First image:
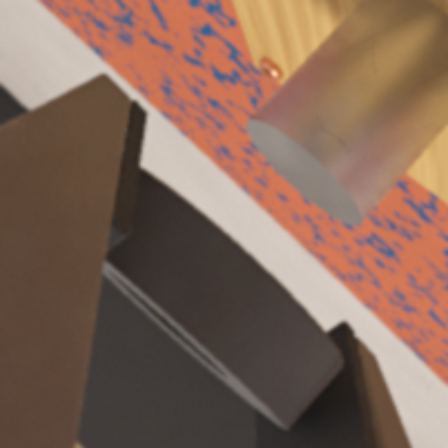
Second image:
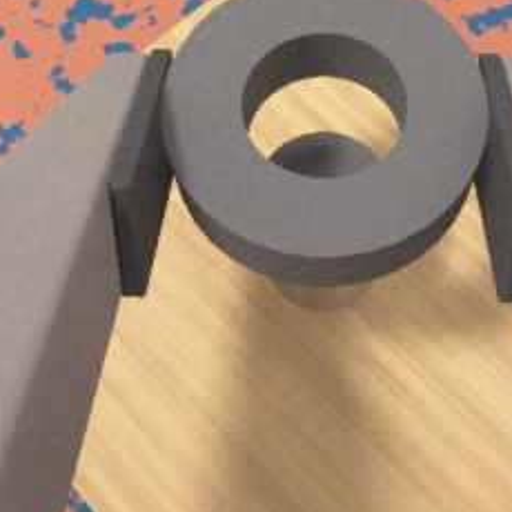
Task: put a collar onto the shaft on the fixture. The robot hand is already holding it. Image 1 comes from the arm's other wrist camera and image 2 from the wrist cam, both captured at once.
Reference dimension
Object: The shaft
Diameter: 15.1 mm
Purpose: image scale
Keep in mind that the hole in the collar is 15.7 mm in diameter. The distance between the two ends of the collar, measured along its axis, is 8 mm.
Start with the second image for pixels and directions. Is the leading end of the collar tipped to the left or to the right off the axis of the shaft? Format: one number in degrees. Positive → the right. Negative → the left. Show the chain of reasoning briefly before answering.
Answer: Leading end at [324, 143]
10 mm back along its center line: [324, 93]
If it were straight, that would be at [324, 93]
The difference has a component of 0.4 px to the left
At about 10.84 px/mm, that's 0.4 / 10.84 = 0.0 mm
Its tail end leans asin(0.0 / 10) = 0° that way
Answer: 0
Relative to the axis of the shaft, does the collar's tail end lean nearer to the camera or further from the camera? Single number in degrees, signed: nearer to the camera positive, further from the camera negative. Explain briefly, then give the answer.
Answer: If it were straight, the collar would be seen about 28° from end-on
It's seen about 27° from end-on
Its tail end leans 28 - 27 = 1° nearer to the camera, so its leading end points further from the camera
Answer: 1
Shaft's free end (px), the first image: [303, 173]
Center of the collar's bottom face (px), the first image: [224, 260]
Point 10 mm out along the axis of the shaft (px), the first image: [235, 247]
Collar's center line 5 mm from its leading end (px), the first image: [189, 298]
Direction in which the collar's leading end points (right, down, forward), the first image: [0.67, -0.74, 0.10]
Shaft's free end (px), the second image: [323, 191]
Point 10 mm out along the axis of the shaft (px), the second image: [324, 150]
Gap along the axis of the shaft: 11.7 mm
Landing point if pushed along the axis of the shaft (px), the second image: [323, 191]
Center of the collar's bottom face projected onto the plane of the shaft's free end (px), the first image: [303, 173]
